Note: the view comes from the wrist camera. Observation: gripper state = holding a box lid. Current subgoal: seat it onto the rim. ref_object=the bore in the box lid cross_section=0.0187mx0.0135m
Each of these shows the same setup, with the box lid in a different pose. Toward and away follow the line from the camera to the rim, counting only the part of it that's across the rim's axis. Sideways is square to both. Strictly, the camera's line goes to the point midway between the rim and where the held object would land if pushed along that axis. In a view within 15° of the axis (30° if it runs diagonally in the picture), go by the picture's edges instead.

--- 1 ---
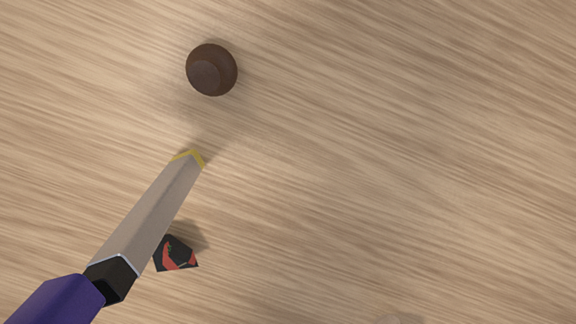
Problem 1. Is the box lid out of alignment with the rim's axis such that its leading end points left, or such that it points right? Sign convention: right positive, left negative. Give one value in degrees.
+3

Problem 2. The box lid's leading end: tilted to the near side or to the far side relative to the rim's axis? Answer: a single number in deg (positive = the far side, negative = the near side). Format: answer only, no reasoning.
-5

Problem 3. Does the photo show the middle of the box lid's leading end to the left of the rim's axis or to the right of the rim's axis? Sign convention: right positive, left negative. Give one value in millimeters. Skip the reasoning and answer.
-6.9

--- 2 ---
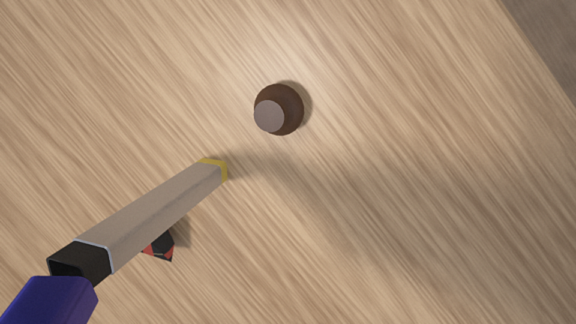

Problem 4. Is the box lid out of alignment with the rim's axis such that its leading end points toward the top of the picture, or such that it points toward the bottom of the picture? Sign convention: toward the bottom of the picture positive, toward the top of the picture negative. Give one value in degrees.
-20

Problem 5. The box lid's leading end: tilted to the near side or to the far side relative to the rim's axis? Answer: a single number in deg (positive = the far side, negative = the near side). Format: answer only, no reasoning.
+6

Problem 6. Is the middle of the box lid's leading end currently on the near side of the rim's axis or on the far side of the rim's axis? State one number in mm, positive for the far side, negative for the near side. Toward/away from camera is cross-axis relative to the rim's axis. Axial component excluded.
-1.6

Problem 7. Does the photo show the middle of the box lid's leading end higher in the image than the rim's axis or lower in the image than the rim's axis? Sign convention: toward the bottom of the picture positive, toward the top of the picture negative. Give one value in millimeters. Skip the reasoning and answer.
+3.9

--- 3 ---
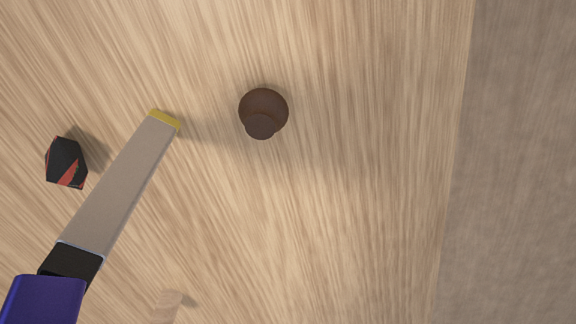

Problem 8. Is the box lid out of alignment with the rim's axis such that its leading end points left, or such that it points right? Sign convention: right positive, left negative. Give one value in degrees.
-14

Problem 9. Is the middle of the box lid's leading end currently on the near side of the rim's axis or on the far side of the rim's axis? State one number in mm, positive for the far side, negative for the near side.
-3.9

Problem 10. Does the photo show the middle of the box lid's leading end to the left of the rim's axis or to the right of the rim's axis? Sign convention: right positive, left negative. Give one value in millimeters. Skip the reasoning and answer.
-2.6

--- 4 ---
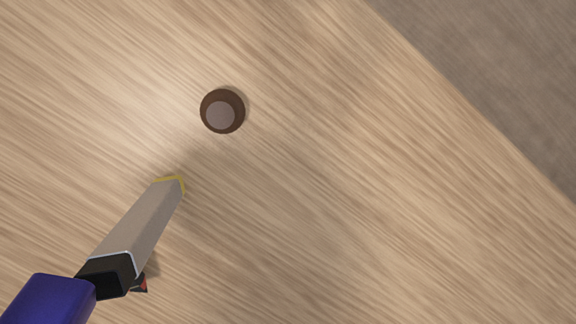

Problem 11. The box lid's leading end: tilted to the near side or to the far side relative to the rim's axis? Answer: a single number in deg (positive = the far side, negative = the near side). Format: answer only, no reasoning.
-16

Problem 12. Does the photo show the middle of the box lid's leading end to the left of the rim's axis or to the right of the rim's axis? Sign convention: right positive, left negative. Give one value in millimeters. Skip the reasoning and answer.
-9.1

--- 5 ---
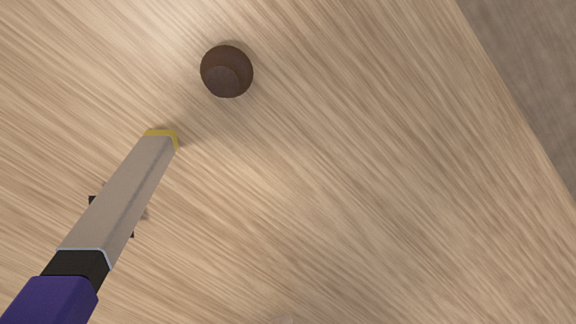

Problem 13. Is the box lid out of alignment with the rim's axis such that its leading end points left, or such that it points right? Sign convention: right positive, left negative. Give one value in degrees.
0

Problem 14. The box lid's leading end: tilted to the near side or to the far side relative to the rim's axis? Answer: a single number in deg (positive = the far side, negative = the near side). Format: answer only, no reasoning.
0

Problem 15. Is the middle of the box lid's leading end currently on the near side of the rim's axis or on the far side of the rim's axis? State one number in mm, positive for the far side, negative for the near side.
0.0

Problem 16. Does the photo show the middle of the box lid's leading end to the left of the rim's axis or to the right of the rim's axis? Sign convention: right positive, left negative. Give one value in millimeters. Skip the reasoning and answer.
0.0

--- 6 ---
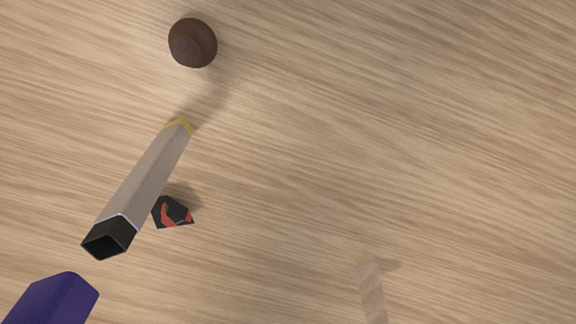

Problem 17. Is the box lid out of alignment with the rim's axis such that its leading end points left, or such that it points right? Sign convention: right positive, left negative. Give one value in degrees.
-1

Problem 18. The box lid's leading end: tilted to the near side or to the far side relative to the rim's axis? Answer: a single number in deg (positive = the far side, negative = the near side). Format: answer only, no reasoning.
+2

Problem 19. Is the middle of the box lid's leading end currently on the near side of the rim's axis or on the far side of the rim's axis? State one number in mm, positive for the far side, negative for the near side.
-8.6

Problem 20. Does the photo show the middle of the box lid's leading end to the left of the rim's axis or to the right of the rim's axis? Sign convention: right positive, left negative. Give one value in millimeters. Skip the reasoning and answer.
-3.4

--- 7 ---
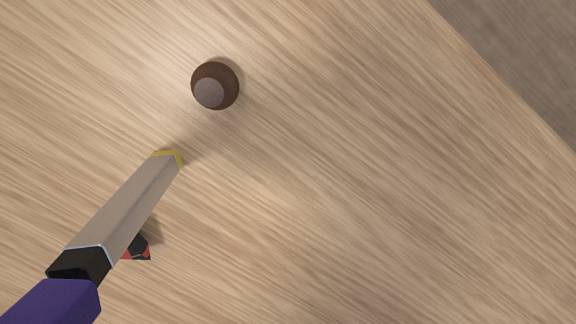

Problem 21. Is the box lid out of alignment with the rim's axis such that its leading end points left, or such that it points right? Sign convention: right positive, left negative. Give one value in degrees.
+6

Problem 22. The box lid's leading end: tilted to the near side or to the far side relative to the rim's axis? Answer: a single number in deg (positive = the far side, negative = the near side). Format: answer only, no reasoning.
+5

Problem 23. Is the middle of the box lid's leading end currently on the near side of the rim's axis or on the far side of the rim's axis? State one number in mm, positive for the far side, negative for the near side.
-4.3

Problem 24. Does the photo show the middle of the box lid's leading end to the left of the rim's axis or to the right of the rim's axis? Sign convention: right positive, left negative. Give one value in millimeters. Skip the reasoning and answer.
+3.7
